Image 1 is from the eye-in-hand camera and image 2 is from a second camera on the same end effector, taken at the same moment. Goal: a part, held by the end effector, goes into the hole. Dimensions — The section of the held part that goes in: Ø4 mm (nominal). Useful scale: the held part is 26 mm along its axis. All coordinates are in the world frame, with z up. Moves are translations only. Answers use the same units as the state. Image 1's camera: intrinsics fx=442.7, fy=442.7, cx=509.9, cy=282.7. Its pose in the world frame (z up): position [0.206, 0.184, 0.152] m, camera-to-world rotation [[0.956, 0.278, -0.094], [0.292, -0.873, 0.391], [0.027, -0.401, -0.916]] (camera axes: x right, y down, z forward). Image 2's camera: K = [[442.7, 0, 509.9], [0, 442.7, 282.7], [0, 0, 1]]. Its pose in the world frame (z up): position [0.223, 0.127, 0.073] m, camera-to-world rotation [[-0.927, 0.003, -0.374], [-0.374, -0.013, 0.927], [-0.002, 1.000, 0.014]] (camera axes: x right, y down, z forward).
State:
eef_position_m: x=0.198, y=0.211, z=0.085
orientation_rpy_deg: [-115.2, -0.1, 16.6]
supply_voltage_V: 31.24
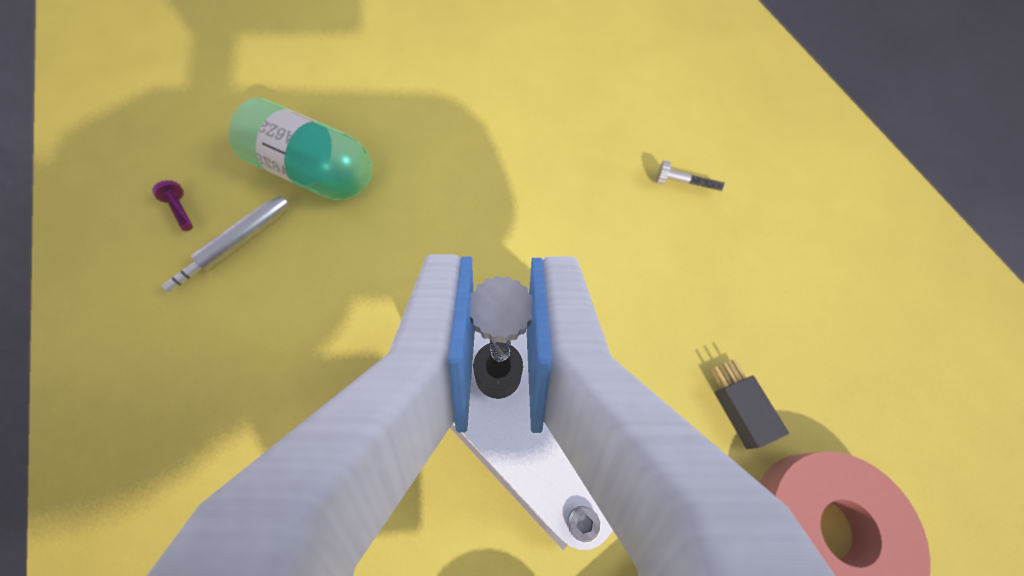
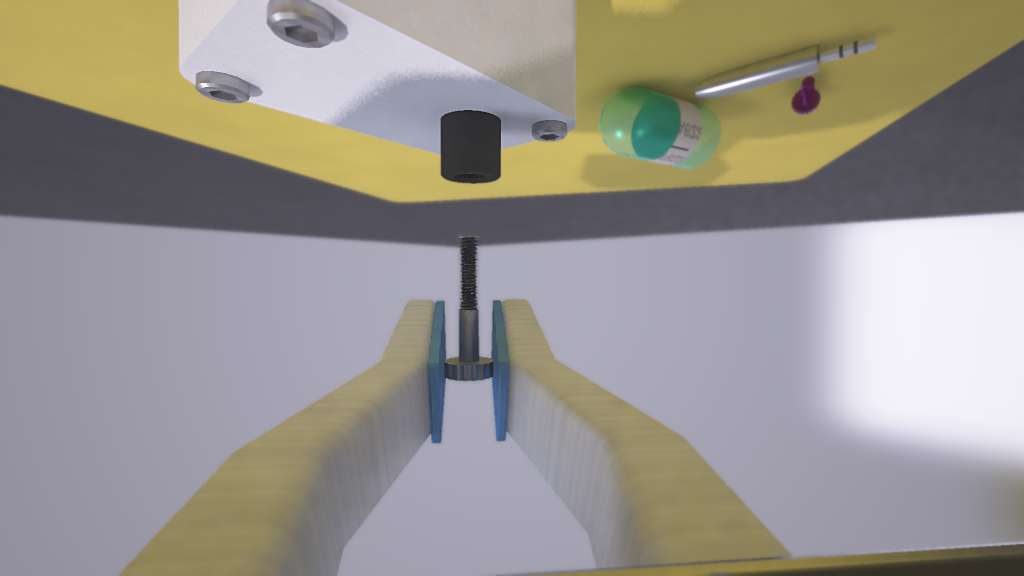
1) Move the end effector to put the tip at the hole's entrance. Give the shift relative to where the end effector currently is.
x=0.000, y=0.000, z=-0.011
